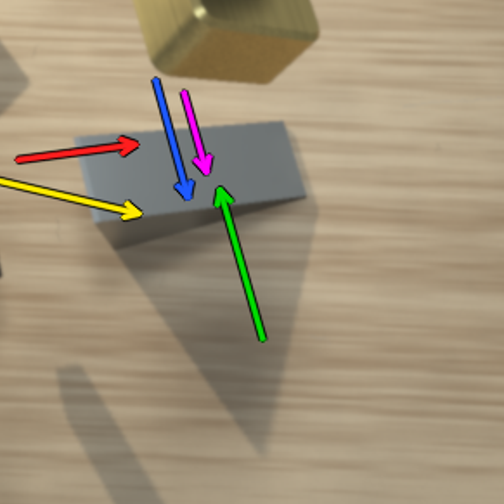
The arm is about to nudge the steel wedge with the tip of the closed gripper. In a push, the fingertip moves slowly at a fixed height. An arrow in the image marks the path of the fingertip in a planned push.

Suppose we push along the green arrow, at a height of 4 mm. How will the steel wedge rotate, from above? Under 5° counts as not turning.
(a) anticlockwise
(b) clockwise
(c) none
a

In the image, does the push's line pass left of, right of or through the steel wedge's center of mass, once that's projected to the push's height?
Right of it

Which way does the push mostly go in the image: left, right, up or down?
up
